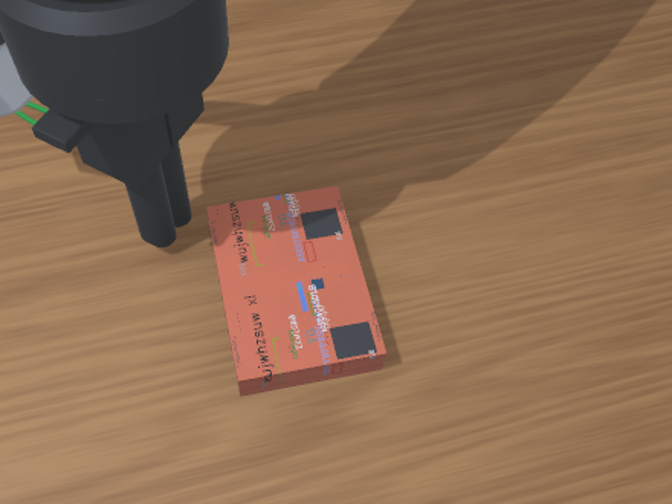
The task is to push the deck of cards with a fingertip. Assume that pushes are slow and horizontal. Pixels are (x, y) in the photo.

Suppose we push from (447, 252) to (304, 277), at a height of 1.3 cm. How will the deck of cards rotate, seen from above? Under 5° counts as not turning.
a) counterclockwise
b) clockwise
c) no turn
c
